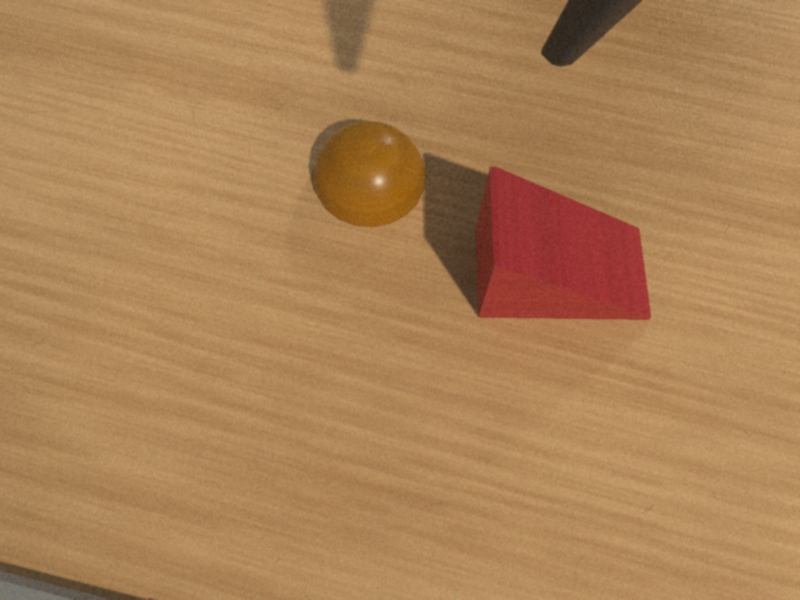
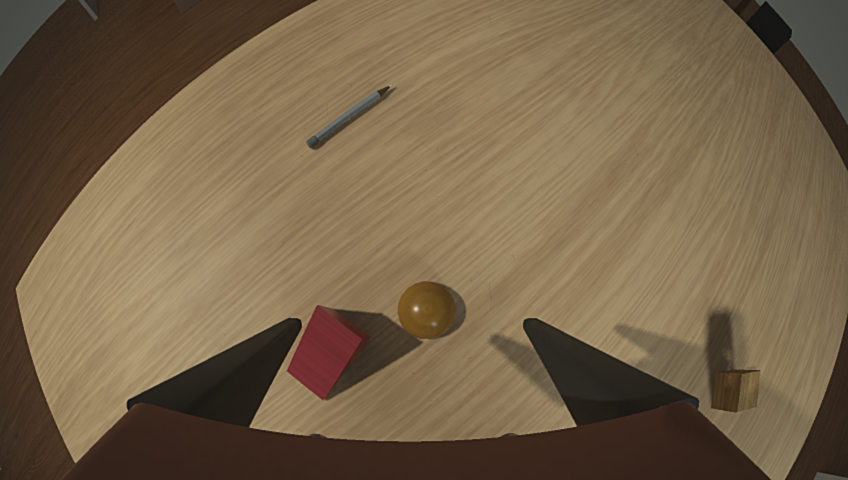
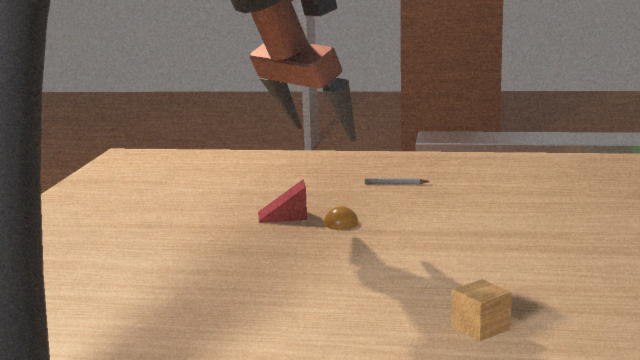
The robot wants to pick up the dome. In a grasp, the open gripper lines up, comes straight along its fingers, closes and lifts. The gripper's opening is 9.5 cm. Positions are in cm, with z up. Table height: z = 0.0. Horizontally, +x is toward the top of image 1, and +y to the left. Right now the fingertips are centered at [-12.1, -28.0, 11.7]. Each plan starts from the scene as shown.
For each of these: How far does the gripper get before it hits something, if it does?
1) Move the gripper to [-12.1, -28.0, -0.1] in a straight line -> About 7.4 cm
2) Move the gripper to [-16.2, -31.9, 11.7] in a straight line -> All the way
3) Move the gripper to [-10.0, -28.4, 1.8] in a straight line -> About 7.8 cm
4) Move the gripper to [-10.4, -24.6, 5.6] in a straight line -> All the way
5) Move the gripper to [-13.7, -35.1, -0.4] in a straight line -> About 13.5 cm
